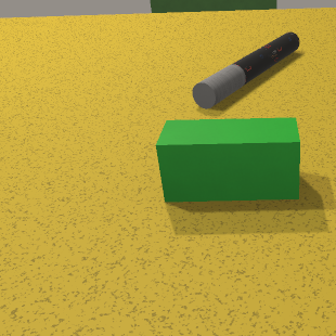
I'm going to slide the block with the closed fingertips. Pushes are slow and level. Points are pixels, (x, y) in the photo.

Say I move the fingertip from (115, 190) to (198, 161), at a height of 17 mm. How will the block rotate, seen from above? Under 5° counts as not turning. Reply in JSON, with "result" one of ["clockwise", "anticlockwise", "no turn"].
{"result": "clockwise"}
